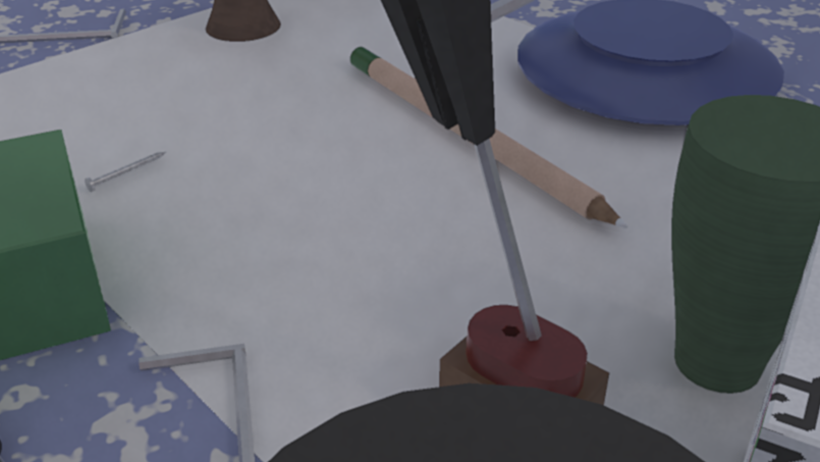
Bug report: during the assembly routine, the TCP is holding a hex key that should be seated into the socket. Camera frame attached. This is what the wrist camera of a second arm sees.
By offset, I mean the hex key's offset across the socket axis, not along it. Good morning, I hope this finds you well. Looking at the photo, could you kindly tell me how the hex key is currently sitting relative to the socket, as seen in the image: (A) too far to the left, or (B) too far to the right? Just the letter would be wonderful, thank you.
B

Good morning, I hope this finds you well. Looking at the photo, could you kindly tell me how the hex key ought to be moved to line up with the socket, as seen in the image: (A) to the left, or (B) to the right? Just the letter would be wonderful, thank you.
A

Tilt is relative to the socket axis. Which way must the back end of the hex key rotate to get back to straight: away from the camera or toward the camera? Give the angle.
Toward the camera, 9.5°

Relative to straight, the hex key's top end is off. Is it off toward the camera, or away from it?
away

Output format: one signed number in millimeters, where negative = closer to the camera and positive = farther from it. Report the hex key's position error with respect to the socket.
-2

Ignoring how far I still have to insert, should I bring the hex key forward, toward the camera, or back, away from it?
I should bring it back.

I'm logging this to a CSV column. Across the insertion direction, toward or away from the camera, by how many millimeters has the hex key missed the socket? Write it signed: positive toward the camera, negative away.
2

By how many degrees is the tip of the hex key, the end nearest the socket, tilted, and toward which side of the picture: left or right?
17.8° to the right

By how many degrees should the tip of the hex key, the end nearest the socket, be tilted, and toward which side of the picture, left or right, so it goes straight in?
17.8° to the left
